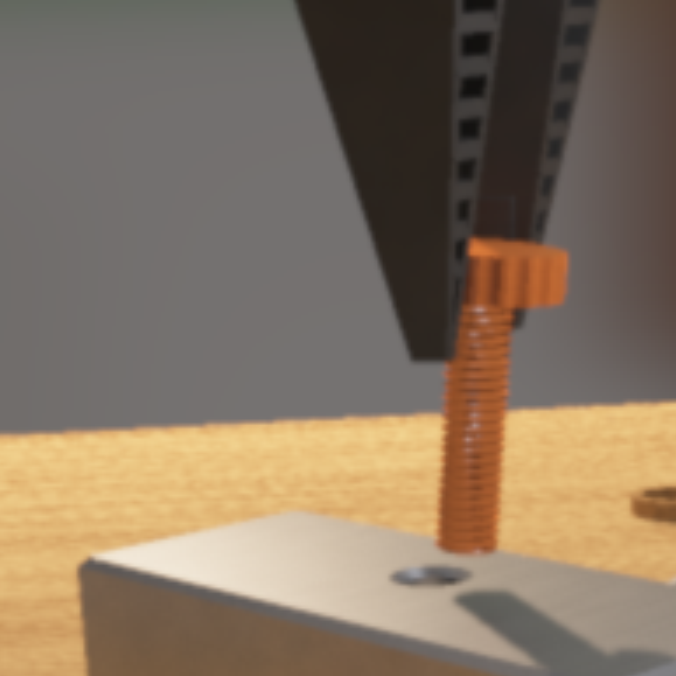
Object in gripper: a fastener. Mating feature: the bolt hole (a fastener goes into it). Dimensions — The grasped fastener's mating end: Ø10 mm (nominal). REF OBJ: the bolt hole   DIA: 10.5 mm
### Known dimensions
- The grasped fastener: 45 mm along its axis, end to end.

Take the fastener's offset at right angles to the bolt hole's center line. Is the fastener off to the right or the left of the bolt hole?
It's off to the right.
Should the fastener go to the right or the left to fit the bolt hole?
It should go to the left.
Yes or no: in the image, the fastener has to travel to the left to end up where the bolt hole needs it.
Yes
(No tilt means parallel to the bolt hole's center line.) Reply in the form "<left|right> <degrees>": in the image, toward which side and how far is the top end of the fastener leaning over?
right 5
